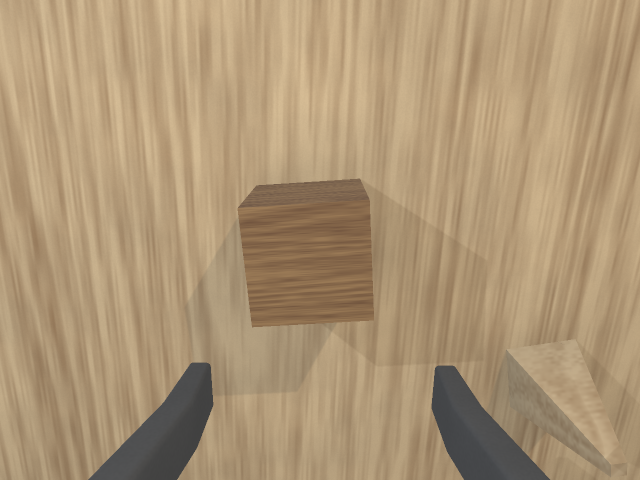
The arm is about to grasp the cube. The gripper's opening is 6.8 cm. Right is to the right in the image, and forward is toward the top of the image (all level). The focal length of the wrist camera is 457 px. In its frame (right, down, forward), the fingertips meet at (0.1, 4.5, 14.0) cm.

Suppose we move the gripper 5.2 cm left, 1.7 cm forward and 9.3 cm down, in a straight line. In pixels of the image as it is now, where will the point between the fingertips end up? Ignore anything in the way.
(218, 244)

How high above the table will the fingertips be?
4.7 cm

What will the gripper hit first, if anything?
The cube
